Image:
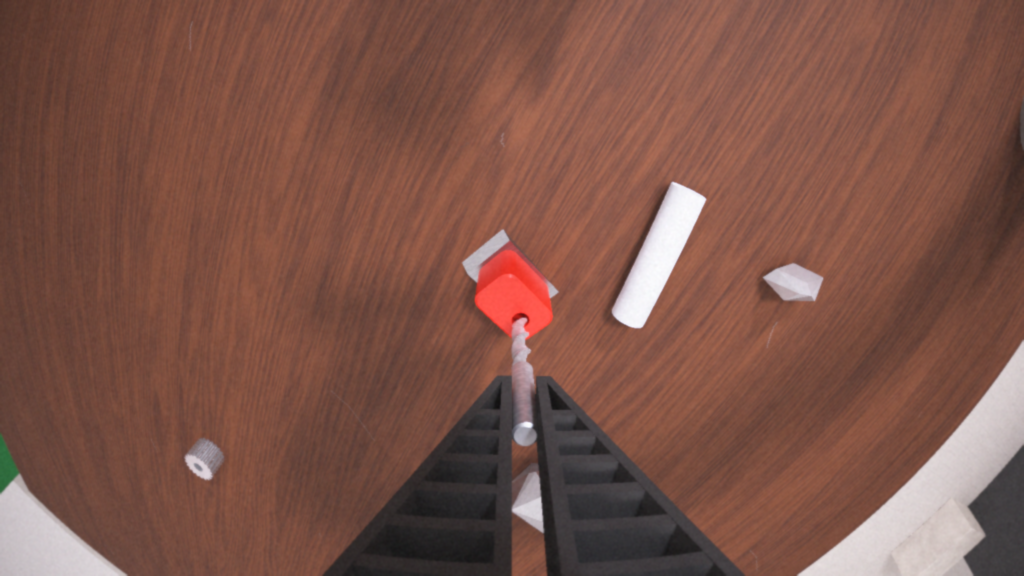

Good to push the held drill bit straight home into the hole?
Not yet. Swing the held drill bit's rear end 15.9 degrees away from the camera, pivoting on its leading end. Then slide it straight in.
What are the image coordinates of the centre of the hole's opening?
(520, 320)
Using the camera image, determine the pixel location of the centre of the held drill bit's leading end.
(519, 322)
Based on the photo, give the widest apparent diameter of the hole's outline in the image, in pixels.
18 px
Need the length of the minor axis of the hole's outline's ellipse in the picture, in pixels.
15 px
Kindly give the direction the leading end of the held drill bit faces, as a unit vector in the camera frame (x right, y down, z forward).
[-0.01, -0.25, 0.97]
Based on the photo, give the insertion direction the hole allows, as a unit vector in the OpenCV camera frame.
[-0.01, -0.51, 0.86]
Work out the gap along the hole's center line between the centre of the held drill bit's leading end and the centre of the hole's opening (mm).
2 mm
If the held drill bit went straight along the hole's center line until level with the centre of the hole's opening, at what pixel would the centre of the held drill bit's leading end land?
(519, 319)
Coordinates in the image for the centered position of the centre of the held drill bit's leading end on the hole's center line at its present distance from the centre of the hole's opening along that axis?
(520, 323)
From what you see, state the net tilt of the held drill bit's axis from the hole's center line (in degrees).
15.9 degrees
